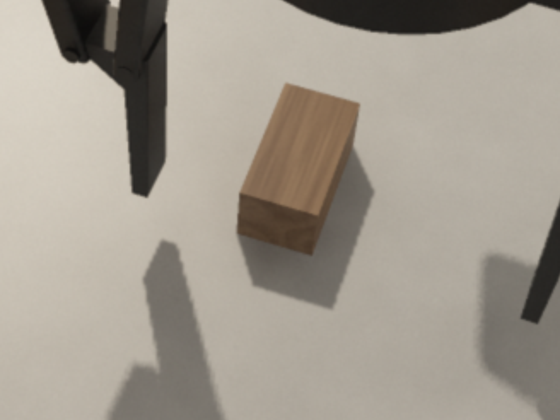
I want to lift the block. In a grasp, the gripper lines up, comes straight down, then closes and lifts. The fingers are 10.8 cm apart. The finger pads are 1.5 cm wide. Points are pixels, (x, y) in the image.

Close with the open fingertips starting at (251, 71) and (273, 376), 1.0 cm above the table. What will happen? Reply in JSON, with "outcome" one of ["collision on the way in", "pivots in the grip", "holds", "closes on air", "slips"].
{"outcome": "slips"}
